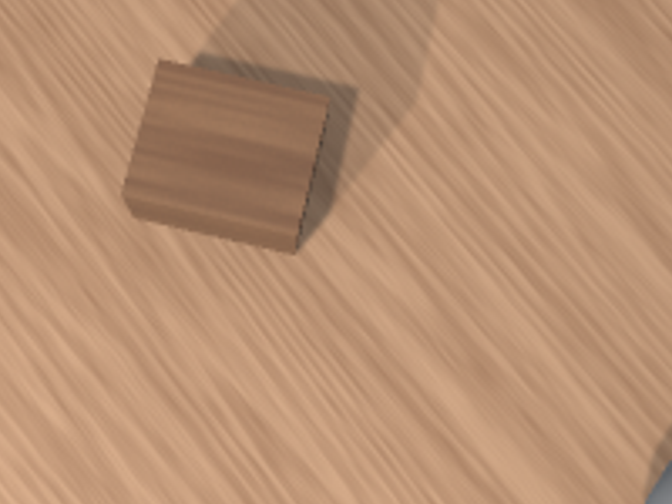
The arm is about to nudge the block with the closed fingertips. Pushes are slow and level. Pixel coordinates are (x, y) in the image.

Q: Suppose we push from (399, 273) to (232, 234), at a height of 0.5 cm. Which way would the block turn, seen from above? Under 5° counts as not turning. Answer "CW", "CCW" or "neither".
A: CW
